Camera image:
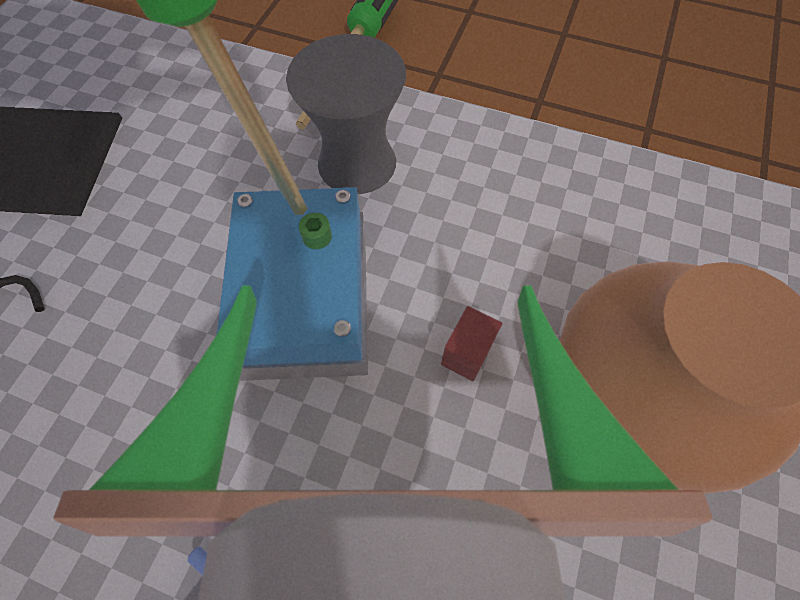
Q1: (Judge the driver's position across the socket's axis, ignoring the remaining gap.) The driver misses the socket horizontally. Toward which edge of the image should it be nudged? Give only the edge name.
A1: right

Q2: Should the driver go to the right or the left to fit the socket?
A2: It should go to the right.

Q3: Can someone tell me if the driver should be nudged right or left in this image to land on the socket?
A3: It should be nudged right.

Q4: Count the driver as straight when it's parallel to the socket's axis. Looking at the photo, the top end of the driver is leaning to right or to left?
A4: left

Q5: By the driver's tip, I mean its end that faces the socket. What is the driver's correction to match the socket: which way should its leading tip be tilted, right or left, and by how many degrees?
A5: Left, 7 degrees

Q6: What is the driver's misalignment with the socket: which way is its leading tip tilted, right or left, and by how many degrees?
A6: Right, 7 degrees

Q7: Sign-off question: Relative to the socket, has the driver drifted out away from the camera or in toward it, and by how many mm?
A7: Out away from the camera, 6.3 mm
